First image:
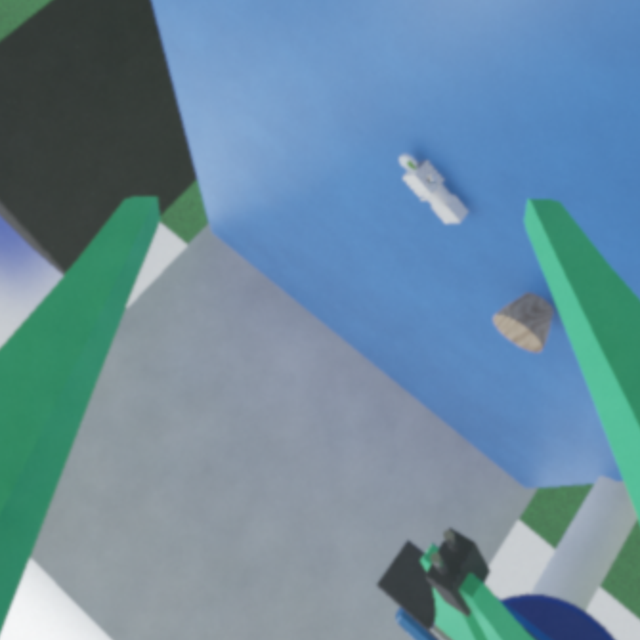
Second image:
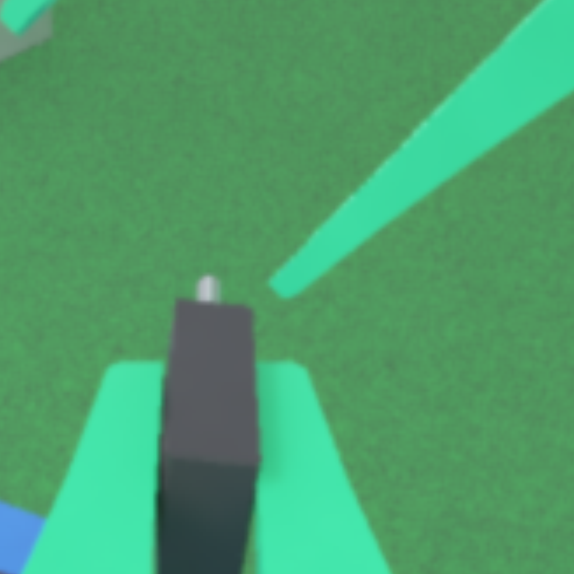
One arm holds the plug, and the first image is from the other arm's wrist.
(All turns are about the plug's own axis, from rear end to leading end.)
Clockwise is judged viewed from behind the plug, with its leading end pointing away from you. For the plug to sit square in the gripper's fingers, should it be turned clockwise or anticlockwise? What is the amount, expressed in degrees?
6.7° anticlockwise
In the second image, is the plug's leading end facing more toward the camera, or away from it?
Away
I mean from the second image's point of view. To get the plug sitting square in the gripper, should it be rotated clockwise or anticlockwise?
Anticlockwise
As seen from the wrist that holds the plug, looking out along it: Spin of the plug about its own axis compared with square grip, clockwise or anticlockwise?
Clockwise
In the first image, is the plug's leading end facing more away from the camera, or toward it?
Toward
